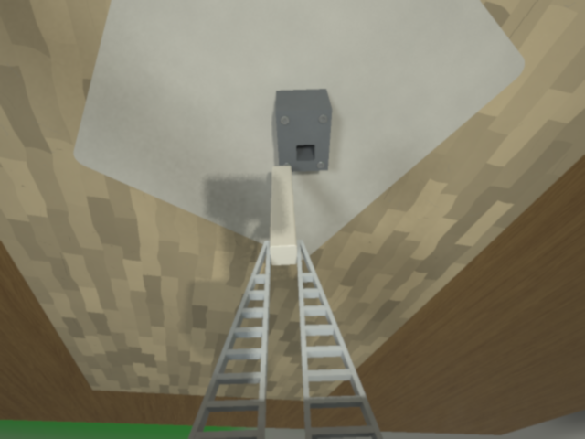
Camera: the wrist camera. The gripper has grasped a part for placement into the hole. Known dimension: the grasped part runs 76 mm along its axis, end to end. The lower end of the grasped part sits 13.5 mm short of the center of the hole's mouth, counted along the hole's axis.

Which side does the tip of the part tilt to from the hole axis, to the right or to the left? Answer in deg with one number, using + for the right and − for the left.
-1

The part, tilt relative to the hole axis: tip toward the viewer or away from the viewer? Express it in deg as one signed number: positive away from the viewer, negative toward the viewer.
6

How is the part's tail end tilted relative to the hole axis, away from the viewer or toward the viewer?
toward

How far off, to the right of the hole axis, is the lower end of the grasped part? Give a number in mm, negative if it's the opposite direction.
-16.5

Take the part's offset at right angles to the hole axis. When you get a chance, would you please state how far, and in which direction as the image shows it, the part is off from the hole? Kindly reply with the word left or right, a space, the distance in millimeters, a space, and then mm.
left 16.5 mm

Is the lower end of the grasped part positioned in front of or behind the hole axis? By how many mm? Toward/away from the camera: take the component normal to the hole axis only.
6.9 mm behind

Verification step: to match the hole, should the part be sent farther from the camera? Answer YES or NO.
NO

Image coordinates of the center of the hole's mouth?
[305, 152]

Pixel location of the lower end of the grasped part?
[282, 174]

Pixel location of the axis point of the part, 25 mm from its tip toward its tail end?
[282, 194]

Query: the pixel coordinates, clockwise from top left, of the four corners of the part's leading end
[272, 166], [291, 165], [291, 181], [273, 182]

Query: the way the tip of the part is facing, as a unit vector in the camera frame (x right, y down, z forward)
[-0.04, -0.61, 0.79]

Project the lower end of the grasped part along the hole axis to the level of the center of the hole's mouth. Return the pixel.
[282, 162]
